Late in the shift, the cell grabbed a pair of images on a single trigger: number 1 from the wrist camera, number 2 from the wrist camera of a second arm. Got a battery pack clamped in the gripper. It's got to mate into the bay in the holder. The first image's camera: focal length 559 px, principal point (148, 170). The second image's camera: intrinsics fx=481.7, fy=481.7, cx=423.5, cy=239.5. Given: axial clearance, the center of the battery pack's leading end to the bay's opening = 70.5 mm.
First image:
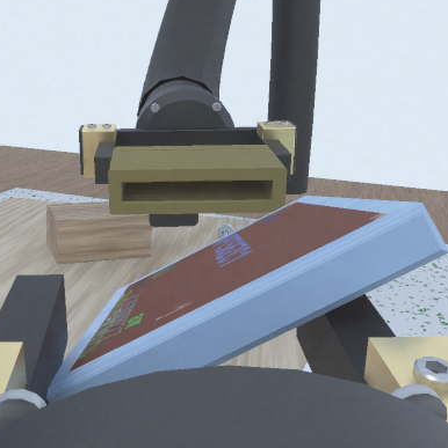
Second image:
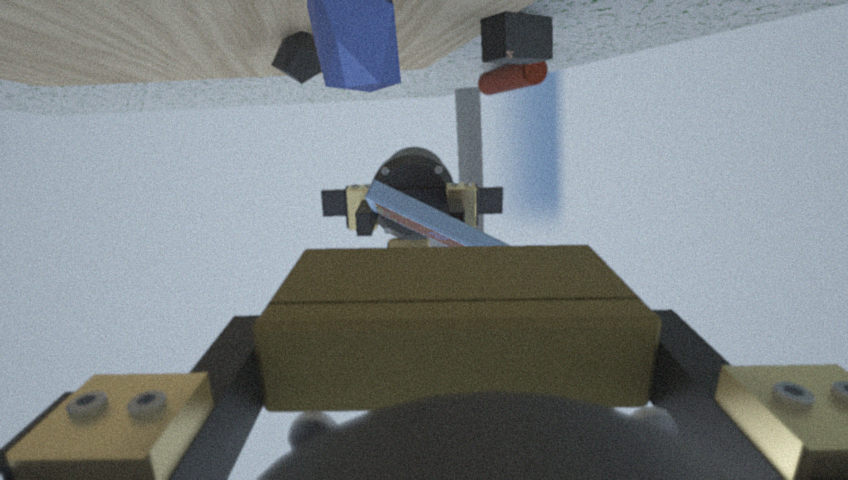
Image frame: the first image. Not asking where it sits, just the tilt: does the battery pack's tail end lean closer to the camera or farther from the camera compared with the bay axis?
Closer
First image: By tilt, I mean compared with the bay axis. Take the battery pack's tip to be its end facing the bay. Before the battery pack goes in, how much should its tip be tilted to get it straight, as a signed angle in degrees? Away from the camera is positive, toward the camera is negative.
-19.4°
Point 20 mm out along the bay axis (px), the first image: (201, 208)
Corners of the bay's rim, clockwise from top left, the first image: (121, 182), (273, 180), (272, 200), (122, 202)
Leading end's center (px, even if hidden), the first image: (216, 254)
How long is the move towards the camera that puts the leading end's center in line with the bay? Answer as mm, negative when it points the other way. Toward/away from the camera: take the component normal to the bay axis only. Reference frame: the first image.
-4.0
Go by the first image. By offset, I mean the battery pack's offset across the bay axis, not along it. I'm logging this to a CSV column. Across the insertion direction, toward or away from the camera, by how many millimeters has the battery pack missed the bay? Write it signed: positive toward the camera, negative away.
4.0
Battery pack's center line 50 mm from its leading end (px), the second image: (429, 225)
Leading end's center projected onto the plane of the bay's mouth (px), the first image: (197, 182)
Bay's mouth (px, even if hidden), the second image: (446, 281)
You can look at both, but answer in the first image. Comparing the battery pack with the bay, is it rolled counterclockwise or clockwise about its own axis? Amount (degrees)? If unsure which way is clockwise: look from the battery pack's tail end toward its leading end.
Counterclockwise, 27.0 degrees
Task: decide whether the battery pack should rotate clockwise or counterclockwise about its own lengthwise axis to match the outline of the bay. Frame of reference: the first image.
Clockwise
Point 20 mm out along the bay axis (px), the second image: (444, 255)
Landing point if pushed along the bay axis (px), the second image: (447, 295)
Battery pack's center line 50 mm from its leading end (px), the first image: (225, 281)
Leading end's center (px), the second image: (439, 221)
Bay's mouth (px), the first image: (197, 191)
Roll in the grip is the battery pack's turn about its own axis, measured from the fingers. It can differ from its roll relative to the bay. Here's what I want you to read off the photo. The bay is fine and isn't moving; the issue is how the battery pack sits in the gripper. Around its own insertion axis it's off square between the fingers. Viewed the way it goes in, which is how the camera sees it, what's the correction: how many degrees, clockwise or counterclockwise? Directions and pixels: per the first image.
26.3 degrees clockwise
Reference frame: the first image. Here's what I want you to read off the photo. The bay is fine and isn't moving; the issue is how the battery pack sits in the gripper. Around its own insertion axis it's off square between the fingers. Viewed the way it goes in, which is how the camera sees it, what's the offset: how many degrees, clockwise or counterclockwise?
26.3 degrees counterclockwise
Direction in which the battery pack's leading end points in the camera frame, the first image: [0.08, 0.03, 1.00]
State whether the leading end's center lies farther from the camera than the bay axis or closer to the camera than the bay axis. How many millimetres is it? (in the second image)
Farther, 4.1 mm
